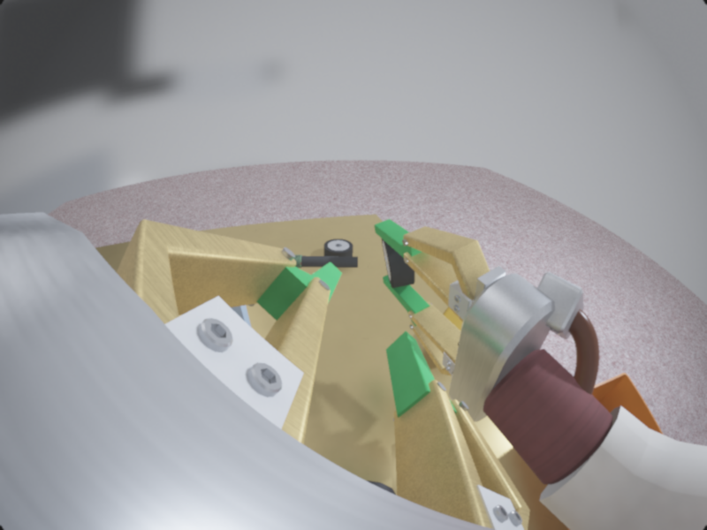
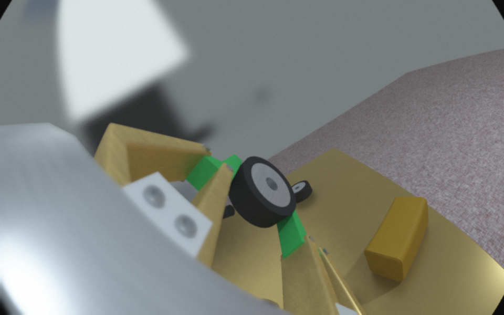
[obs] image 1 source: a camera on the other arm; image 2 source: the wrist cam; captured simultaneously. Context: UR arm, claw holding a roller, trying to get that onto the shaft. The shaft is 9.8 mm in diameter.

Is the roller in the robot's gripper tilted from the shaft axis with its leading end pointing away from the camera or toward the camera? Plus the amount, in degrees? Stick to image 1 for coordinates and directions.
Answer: Away, 7.3°

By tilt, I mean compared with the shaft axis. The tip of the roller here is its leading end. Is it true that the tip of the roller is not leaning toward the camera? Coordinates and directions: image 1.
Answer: Yes

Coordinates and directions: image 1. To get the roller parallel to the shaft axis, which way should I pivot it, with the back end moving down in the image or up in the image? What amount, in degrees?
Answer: Down, 11.7°

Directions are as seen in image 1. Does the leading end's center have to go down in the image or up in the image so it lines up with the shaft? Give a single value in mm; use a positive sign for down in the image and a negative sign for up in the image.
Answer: +1.7

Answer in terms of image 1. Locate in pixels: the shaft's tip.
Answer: (357, 262)

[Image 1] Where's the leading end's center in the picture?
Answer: (386, 260)

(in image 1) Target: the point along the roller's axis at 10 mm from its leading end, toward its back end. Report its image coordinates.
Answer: (397, 258)

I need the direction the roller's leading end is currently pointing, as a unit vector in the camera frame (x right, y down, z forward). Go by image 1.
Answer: [-0.98, 0.19, 0.06]

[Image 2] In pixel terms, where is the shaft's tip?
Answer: (231, 210)

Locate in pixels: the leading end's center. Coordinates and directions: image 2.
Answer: (254, 198)

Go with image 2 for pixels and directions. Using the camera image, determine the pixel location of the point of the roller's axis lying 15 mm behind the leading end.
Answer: (267, 187)

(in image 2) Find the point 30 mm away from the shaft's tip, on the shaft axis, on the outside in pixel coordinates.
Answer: (259, 198)

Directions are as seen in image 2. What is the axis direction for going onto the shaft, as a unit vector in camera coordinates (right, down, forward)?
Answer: [-0.78, 0.44, 0.45]

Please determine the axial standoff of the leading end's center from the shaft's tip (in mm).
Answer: 25.9 mm

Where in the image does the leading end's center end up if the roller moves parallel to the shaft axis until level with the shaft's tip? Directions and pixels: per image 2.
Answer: (229, 208)

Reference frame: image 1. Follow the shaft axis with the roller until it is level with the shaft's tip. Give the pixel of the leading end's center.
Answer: (357, 260)

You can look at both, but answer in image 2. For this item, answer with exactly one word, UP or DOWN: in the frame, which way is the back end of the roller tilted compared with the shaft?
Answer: UP

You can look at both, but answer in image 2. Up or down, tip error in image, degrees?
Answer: Down 12.8°

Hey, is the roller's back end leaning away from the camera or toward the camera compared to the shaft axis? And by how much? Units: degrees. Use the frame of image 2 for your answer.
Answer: Toward, 5.1°
